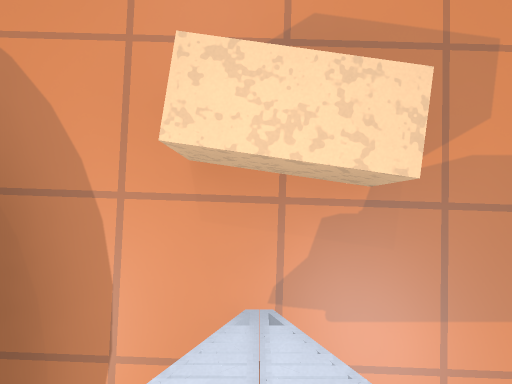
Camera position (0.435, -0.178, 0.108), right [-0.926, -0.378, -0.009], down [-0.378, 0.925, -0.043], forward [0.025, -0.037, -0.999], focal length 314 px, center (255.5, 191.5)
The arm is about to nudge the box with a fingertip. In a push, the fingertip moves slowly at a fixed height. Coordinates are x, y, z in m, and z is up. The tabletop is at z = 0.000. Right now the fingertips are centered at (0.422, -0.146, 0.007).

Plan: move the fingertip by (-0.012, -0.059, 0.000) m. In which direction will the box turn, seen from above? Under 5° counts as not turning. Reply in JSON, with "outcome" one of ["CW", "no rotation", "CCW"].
{"outcome": "CCW"}
